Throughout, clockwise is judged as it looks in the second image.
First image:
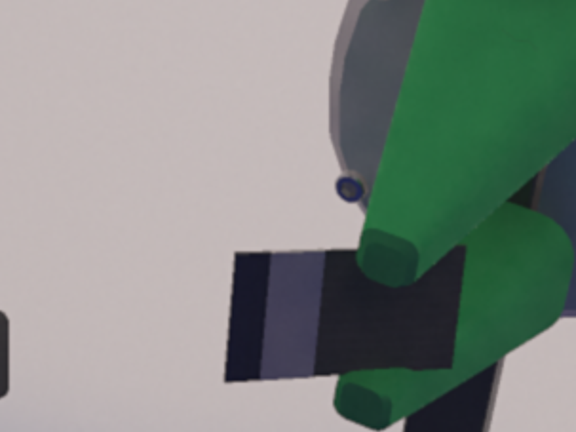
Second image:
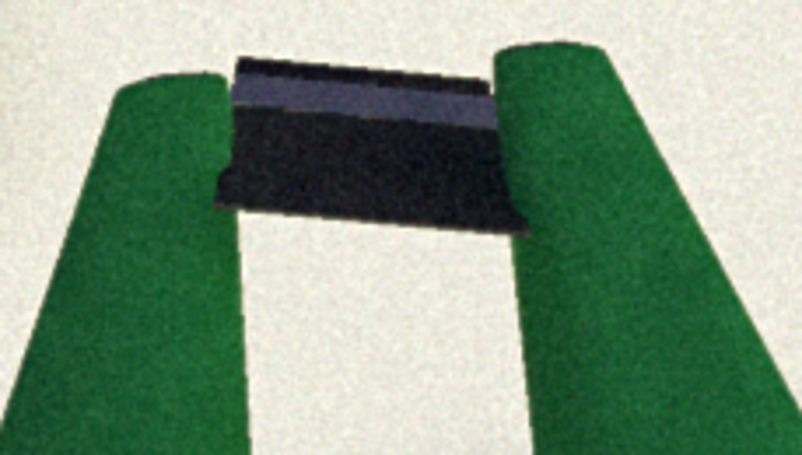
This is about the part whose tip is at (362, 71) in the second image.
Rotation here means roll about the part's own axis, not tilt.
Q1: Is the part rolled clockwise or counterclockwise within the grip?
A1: clockwise
